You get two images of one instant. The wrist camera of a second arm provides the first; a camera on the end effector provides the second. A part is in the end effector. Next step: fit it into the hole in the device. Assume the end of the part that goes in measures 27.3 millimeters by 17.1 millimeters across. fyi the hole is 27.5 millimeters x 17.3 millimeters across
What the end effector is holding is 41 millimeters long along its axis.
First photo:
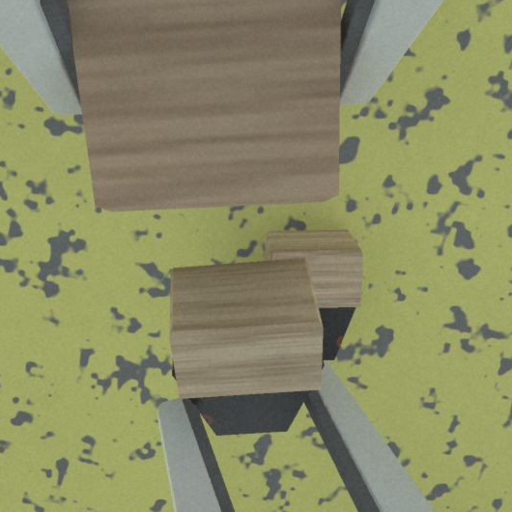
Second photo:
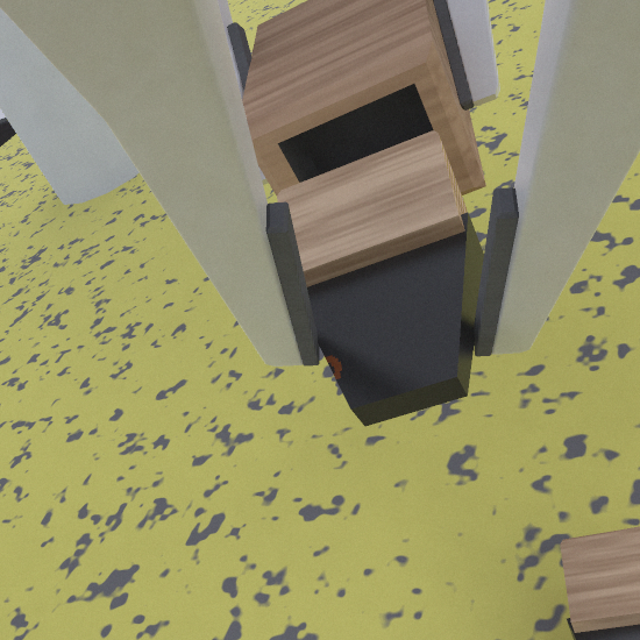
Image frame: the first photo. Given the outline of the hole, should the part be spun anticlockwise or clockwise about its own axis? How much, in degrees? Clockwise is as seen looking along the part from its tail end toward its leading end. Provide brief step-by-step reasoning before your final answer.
Across its leading end, its midline runs from x=172, y=298 to x=311, y=288
Matched to the hole, that would run from x=172, y=296 to x=311, y=289
So it's rolled about 2° clockwise
Answer: 2° anticlockwise
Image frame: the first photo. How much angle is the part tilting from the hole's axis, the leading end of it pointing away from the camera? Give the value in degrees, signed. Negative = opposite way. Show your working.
Leading end at x=241, y=293
30 mm back along its center line: x=248, y=392
If it were straight, that would be at x=248, y=419
The difference has a component of 23.8 px further from the camera
At about 3.42 px/mm, that's 23.8 / 3.42 = 7.0 mm
Its tail end leans asin(7.0 / 30) = 13° that way, so its leading end points nearer to the camera
Answer: -13
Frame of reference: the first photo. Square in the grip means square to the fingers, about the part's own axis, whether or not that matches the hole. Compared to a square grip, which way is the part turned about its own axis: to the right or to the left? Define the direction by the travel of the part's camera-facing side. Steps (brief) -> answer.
Across its leading end, its midline runs from x=172, y=298 to x=311, y=288
Square in the fingers, that would run from x=175, y=313 to x=304, y=273
So it's rolled about 18° to the left
Answer: left
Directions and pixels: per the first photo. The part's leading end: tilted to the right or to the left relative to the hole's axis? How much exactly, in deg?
1° left
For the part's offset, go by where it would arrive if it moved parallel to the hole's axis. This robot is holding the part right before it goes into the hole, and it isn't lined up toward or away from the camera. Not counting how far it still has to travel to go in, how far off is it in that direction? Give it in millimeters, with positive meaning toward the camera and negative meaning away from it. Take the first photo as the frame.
+3.5 mm
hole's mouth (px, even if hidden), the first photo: x=219, y=180
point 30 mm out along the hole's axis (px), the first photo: x=227, y=320
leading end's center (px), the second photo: x=373, y=195
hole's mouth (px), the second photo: x=363, y=154
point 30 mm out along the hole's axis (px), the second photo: x=365, y=246
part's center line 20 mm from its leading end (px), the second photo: x=389, y=288
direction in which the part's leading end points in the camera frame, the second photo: [-0.12, -0.85, 0.51]
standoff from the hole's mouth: 21.7 mm
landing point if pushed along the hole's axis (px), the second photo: x=370, y=132
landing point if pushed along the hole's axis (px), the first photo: x=236, y=186
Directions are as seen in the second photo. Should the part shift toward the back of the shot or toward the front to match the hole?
Toward the back
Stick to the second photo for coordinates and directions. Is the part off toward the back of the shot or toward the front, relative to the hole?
Toward the front
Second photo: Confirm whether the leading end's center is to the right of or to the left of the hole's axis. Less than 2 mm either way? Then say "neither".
neither
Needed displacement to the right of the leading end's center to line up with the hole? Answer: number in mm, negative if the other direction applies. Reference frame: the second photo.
-1.5
